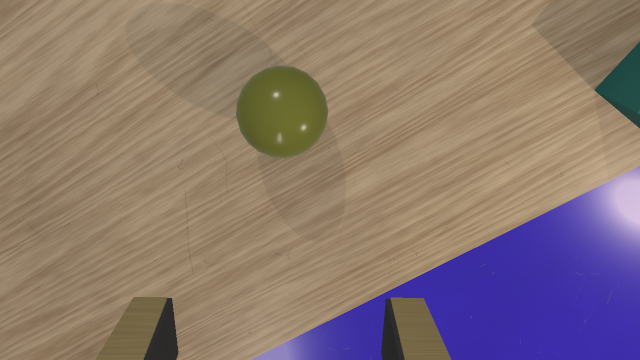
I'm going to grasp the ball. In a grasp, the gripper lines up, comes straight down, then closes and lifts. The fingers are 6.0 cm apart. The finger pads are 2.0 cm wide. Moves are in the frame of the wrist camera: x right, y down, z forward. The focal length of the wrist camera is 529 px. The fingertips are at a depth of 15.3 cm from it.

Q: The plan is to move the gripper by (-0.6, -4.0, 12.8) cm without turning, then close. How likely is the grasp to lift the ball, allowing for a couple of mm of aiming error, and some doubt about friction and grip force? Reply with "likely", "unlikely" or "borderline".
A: unlikely

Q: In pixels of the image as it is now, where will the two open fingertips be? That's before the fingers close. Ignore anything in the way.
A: (231, 182) and (344, 183)

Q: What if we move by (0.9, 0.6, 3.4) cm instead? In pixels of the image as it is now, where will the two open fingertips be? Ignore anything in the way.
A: (227, 316) and (397, 316)

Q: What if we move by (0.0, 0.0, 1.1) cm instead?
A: (185, 316) and (379, 316)
